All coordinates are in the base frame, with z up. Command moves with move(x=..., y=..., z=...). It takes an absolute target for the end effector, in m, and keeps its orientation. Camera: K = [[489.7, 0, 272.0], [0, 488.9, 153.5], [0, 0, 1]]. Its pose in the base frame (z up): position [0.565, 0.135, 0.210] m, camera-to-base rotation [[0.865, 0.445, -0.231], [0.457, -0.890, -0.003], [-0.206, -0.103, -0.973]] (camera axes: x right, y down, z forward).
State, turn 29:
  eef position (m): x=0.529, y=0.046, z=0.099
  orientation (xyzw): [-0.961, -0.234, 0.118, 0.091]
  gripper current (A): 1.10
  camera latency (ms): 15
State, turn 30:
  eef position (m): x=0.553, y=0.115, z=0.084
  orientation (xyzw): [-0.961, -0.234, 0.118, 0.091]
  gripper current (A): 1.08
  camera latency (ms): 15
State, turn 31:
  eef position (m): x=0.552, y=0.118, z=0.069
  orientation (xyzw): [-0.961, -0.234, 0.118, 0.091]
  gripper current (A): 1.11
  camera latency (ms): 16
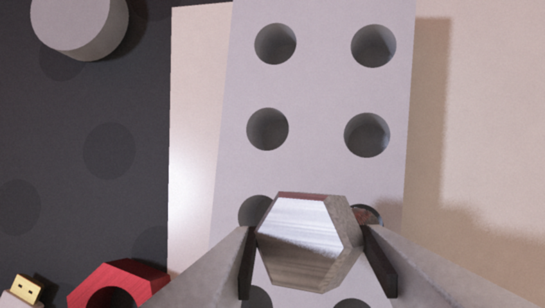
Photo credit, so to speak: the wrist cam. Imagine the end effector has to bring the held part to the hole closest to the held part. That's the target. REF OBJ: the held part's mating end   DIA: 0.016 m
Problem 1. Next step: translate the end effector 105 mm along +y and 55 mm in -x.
move(x=0.497, y=0.223, z=0.069)
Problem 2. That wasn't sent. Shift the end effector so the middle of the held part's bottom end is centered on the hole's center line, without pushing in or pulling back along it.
move(x=0.552, y=0.119, z=0.069)
